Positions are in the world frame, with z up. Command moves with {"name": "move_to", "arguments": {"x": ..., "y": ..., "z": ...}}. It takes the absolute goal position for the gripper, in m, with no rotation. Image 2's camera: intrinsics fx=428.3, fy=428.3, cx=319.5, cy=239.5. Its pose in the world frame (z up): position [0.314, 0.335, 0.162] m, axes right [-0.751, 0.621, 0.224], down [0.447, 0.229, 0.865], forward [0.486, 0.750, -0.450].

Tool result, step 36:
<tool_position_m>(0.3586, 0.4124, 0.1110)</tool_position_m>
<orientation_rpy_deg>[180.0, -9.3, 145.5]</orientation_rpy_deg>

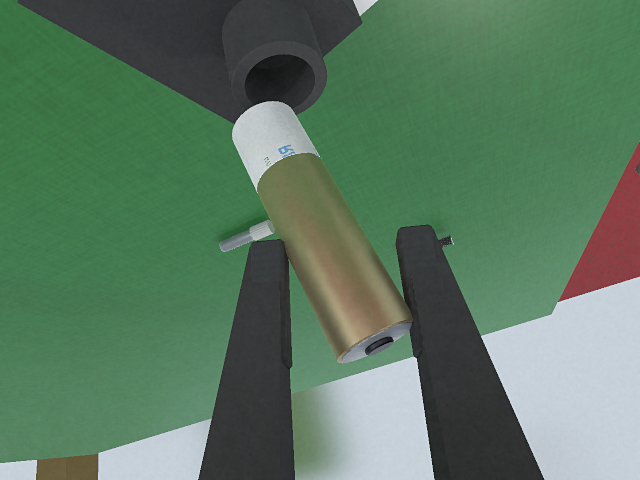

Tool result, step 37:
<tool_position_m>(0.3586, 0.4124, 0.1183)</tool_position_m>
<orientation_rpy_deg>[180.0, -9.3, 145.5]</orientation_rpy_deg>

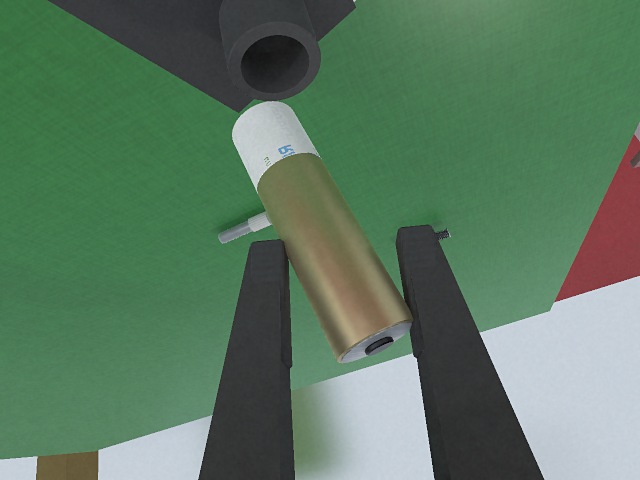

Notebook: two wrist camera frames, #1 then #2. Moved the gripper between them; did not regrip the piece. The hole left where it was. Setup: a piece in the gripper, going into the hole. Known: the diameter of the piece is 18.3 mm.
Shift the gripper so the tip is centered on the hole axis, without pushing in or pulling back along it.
{"name": "move_to", "arguments": {"x": 0.3483, "y": 0.4099, "z": 0.1183}}
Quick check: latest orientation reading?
[180.0, -9.3, 145.5]
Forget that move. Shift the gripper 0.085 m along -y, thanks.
{"name": "move_to", "arguments": {"x": 0.3586, "y": 0.3274, "z": 0.1183}}
